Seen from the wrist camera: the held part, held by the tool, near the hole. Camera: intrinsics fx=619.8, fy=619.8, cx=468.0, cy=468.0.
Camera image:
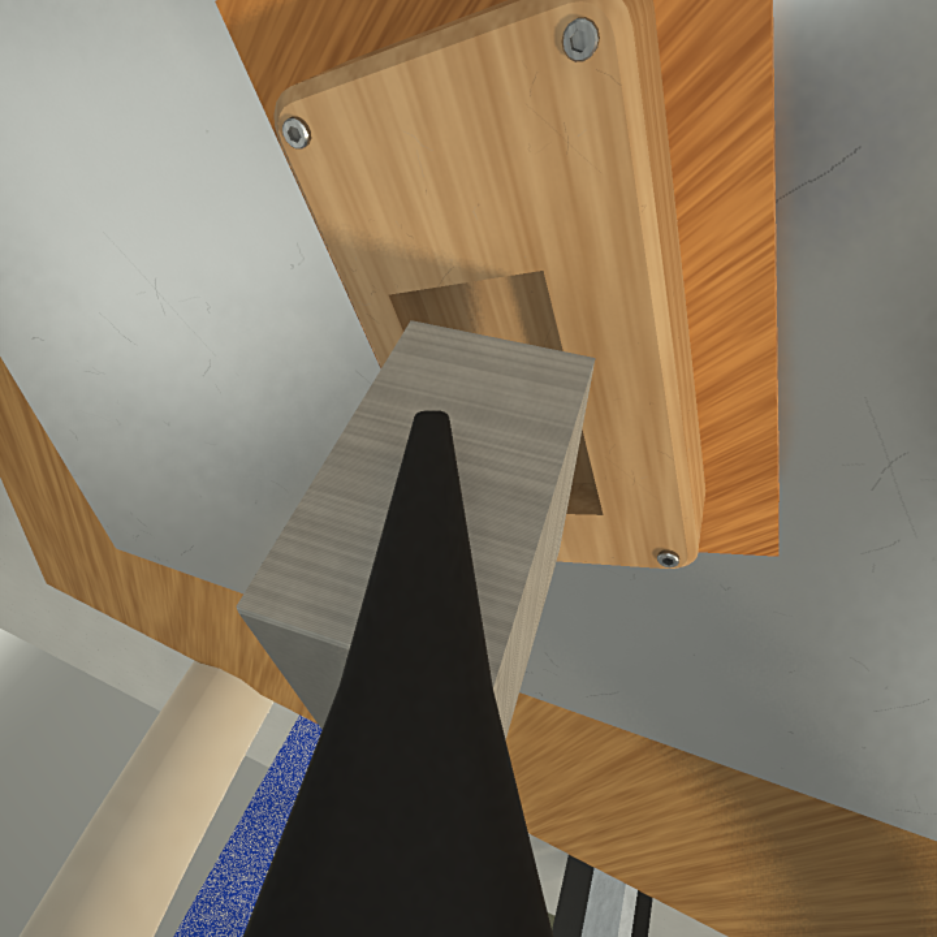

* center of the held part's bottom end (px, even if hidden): [497, 451]
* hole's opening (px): [504, 413]
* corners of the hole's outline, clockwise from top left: [388, 294], [543, 270], [603, 515], [477, 511]
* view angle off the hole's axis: 41.7°
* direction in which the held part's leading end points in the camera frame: [0.32, -0.75, 0.58]
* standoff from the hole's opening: 9.8 mm
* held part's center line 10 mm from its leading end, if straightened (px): [478, 490]
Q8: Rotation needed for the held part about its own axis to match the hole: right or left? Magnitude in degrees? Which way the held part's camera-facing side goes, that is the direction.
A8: 20.2° left
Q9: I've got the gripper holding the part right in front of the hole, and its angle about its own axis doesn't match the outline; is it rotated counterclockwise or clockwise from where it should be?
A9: It's rotated 20.2° clockwise from where it should be.
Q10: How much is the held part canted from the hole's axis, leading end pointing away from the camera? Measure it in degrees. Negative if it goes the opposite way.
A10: -6.8
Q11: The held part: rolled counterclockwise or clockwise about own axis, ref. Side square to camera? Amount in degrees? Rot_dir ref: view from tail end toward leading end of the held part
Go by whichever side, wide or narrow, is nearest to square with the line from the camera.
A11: 12.7° counterclockwise
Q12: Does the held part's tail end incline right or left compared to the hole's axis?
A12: right
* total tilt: 7.7°
